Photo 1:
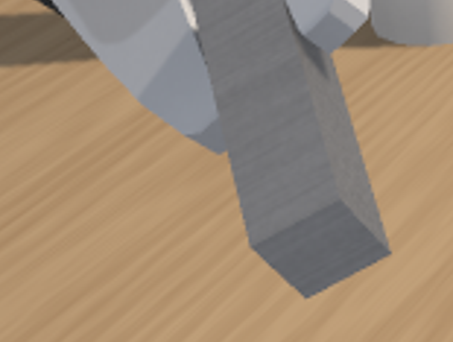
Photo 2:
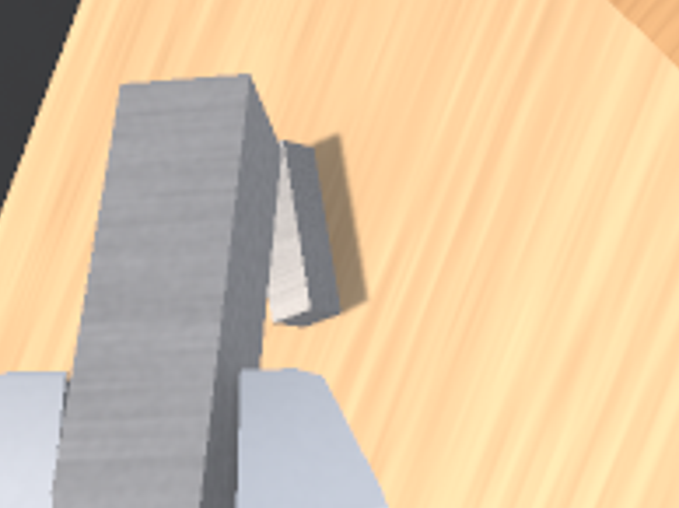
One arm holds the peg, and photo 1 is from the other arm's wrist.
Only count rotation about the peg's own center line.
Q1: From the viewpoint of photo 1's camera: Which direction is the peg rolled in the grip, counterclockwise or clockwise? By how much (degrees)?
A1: Clockwise, 13 degrees

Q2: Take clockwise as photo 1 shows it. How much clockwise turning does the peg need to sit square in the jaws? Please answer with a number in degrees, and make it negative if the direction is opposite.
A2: -13

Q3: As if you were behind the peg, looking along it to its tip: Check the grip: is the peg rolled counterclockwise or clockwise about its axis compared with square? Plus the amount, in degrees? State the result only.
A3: Counterclockwise, 13 degrees

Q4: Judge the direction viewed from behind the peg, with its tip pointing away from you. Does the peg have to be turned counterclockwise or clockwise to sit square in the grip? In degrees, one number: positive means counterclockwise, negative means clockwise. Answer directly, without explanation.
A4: -13
